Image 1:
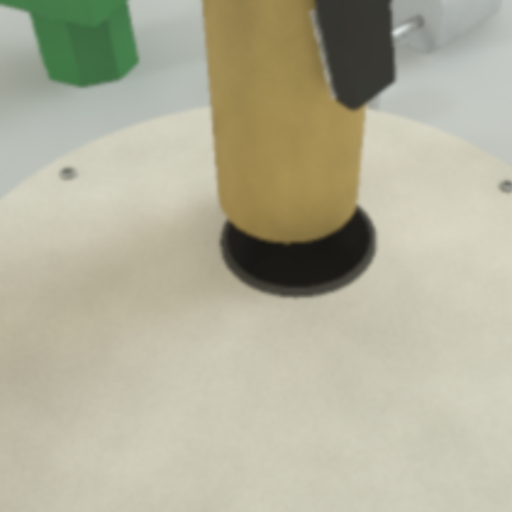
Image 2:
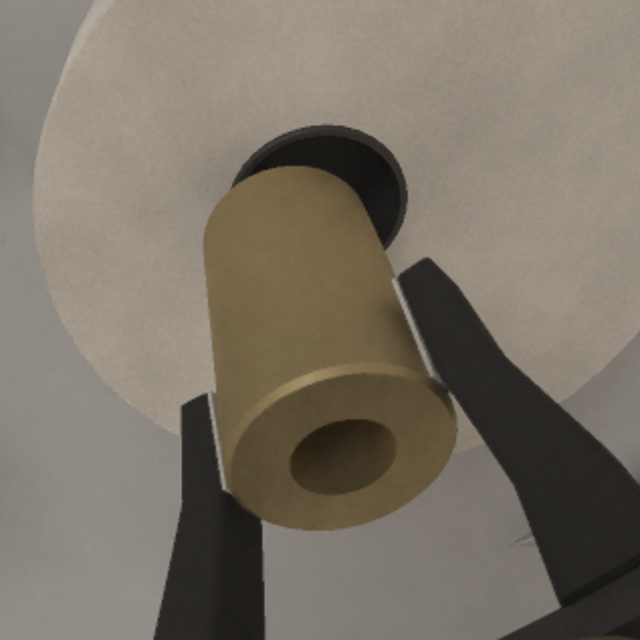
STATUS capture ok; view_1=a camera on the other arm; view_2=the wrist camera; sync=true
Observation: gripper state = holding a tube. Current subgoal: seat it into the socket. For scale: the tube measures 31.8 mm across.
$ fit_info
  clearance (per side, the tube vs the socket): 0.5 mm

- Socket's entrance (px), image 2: (318, 210)
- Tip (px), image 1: (288, 191)
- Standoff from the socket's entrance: 7.3 mm
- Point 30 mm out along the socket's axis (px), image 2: (340, 298)
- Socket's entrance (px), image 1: (299, 235)
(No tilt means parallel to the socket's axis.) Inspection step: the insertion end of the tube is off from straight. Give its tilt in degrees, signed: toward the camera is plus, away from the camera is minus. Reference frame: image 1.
-3°
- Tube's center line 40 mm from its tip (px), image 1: (289, 37)
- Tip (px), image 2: (286, 240)
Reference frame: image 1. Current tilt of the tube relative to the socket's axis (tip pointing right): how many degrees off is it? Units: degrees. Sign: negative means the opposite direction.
-2
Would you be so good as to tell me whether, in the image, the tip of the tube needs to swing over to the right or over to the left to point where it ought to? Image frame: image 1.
It needs to swing 2° over to the right.
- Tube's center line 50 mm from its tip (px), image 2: (331, 408)
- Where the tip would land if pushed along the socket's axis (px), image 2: (283, 221)
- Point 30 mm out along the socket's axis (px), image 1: (295, 127)
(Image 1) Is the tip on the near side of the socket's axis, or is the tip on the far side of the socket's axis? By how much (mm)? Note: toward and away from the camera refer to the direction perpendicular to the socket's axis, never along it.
Far side, 7.0 mm
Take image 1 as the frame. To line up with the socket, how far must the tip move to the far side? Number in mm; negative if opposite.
-7.0
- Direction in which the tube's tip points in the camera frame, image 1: [-0.11, 0.66, 0.74]
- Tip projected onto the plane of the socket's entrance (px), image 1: (289, 215)
